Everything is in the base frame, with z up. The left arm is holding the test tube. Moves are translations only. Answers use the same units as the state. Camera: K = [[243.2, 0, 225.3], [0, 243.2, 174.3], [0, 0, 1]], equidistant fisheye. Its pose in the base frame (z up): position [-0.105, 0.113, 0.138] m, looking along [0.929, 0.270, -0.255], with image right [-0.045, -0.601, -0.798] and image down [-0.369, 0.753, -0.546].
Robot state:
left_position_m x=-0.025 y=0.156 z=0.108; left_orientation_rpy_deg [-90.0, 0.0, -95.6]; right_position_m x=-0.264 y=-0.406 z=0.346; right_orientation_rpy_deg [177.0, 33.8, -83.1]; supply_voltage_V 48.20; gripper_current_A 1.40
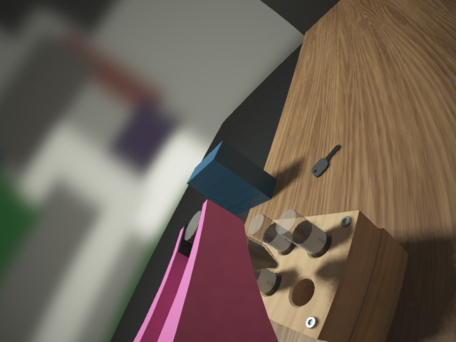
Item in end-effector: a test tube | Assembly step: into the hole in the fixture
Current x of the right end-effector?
-0.264 m
